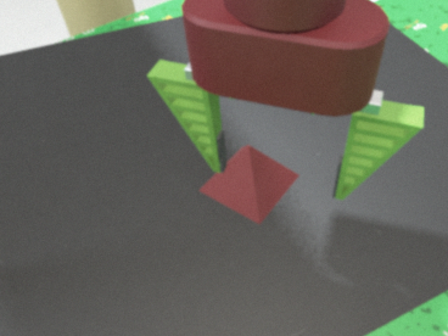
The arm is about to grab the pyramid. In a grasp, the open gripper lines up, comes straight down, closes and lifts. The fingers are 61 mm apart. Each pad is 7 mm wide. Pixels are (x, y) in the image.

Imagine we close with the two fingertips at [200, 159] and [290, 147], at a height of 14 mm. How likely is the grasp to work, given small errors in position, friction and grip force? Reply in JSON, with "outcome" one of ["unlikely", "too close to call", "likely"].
{"outcome": "unlikely"}
